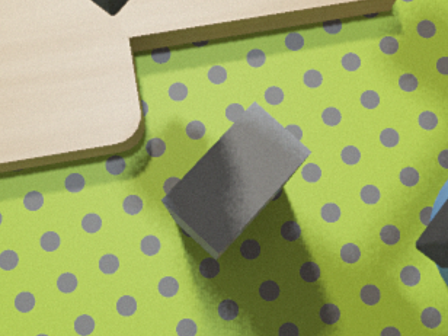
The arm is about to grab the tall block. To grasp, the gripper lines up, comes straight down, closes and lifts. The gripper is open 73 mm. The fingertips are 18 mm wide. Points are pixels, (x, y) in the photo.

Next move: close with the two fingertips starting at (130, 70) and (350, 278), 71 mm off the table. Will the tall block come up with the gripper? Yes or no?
No
